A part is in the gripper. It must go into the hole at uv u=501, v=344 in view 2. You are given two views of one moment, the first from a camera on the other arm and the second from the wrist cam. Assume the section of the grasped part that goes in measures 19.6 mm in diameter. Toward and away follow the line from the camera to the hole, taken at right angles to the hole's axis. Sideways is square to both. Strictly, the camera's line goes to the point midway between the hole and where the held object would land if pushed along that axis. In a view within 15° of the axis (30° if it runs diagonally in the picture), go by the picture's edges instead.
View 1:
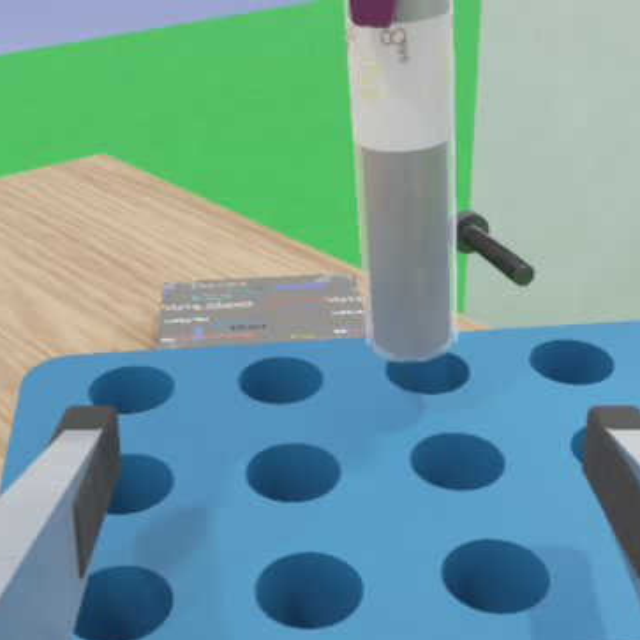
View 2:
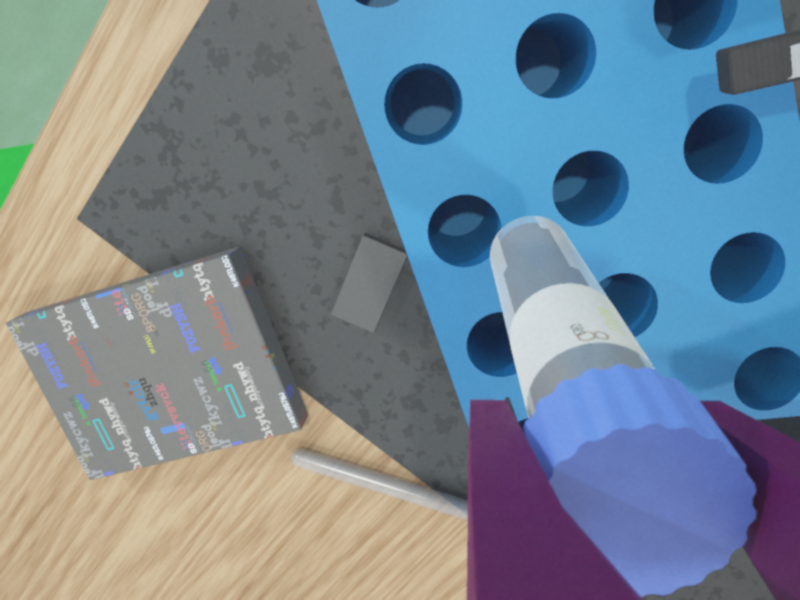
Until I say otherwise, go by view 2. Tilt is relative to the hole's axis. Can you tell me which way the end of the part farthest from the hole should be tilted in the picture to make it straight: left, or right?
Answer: Right

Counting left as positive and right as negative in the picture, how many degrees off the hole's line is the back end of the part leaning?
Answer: 3.3°

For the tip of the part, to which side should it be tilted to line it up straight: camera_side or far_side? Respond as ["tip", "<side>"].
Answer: ["tip", "far_side"]

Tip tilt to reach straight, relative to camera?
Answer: 3.7° away from the camera.

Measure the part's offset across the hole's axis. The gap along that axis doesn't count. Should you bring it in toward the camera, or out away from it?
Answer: Out away from it

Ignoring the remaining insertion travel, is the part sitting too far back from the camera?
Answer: No.
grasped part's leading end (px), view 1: (411, 341)
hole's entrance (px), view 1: (280, 379)
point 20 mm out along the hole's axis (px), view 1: (278, 305)
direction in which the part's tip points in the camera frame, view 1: [0.09, 0.83, 0.55]
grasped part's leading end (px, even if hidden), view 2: (529, 253)
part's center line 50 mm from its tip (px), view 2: (568, 342)
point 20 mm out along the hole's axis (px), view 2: (511, 373)
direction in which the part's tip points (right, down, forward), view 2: [0.05, -0.38, 0.92]
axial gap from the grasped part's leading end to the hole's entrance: 16.8 mm
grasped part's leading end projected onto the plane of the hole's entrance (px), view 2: (519, 238)
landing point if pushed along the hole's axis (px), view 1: (408, 404)
